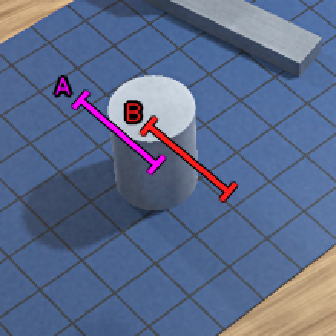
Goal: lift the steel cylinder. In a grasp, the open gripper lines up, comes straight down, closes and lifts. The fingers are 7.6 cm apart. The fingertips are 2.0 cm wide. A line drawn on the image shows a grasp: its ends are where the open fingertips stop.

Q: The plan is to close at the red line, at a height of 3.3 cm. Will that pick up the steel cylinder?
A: No.
